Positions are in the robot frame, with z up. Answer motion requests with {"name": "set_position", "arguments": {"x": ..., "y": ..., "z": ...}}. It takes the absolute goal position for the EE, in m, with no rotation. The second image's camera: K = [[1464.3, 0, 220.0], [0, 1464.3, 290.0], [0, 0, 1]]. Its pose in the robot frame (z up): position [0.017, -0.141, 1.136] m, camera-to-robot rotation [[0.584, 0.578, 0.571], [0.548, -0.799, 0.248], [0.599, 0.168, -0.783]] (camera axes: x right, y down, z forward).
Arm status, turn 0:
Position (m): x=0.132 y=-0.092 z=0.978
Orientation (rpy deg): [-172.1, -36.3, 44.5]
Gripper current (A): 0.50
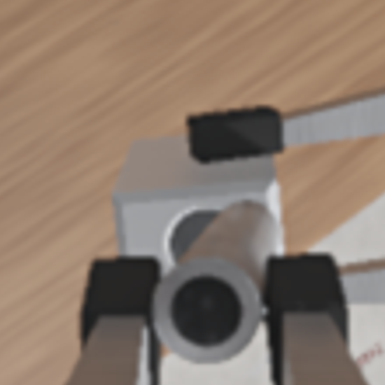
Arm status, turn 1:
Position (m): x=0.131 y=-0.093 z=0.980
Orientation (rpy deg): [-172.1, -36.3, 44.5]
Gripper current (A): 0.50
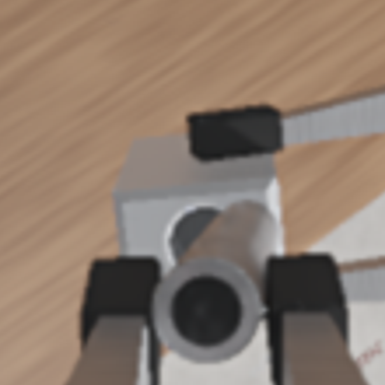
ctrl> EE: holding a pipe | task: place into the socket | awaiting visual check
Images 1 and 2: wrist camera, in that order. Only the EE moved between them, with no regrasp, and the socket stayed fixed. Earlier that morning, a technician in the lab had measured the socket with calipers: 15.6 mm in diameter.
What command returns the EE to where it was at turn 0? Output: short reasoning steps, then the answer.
Now at x=0.131 y=-0.093 z=0.980
Move by x=0.001 y=0.001 z=-0.002
x: 0.131 + 0.001 = 0.132
y: -0.093 + 0.001 = -0.092
z: 0.980 - 0.002 = 0.978
So: {"name": "set_position", "arguments": {"x": 0.132, "y": -0.092, "z": 0.978}}
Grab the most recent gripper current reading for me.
0.50 A
